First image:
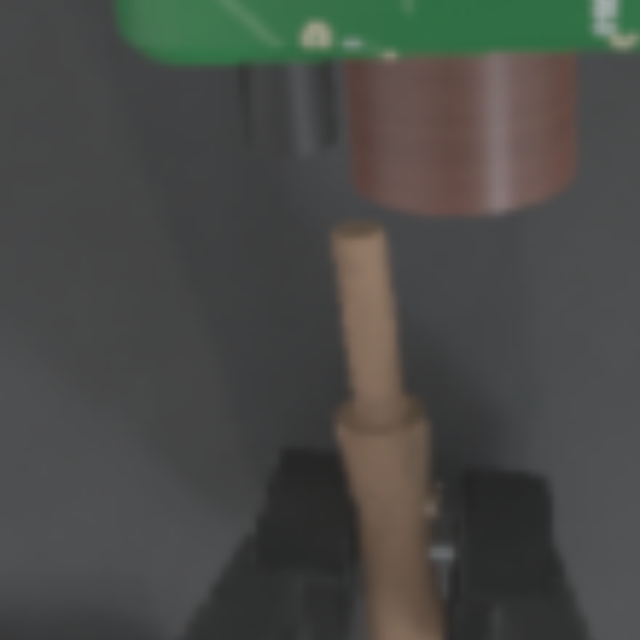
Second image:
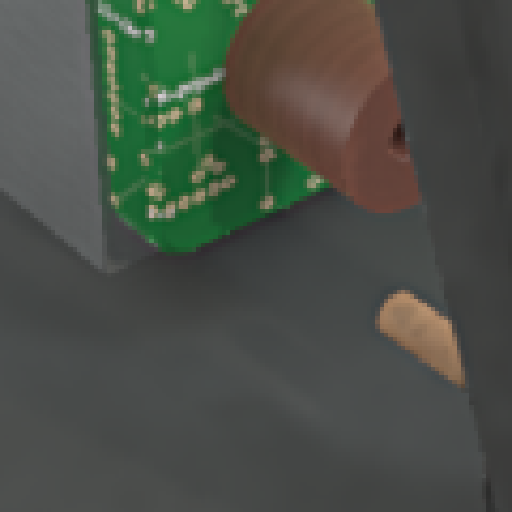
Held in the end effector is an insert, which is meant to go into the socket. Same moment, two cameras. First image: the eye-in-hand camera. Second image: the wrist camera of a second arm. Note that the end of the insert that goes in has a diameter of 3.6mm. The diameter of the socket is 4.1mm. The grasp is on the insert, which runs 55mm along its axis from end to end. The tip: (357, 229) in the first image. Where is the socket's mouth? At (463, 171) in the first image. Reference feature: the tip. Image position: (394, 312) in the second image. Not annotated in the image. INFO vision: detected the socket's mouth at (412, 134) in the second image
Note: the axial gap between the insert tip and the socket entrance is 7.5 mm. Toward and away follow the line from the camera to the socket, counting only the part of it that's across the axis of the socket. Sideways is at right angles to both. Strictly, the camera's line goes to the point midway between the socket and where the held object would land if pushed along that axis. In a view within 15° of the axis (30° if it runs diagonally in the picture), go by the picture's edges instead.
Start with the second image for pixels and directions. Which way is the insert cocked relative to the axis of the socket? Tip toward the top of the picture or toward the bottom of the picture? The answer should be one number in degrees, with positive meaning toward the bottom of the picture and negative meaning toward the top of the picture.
2

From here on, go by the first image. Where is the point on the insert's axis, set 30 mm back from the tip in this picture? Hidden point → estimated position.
(401, 580)

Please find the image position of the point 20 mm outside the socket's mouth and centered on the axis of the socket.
(473, 450)

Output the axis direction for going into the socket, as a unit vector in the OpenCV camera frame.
[-0.04, -0.79, -0.61]

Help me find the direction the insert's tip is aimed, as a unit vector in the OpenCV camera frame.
[-0.09, -0.79, -0.61]

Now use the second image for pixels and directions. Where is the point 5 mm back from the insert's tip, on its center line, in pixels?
(438, 342)

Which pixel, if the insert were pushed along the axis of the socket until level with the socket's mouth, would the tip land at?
(335, 268)

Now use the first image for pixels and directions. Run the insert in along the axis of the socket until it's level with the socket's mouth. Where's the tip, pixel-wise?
(349, 123)
